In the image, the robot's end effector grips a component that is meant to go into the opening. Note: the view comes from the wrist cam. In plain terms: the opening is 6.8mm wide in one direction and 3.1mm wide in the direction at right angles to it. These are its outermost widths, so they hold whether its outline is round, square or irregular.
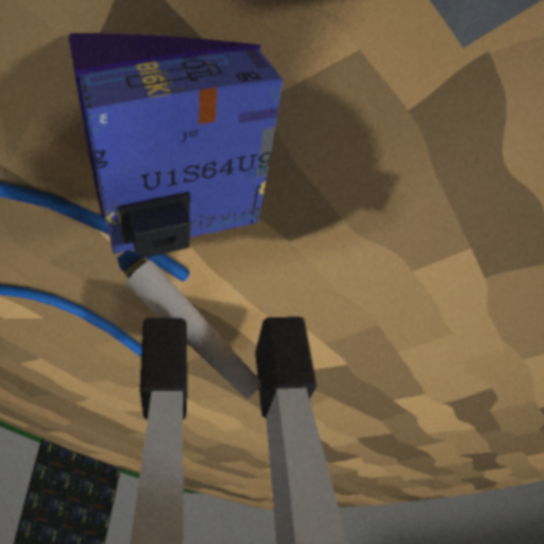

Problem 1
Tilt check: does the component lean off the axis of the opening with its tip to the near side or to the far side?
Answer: near side
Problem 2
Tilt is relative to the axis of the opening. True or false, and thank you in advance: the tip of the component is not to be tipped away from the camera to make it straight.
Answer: False
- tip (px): (121, 254)
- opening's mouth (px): (163, 242)
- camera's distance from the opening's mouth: 12.1 cm
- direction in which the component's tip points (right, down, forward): [-0.69, -0.69, 0.23]
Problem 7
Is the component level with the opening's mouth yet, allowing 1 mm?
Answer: yes
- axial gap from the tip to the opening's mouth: 1 mm
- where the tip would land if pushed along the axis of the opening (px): (121, 251)
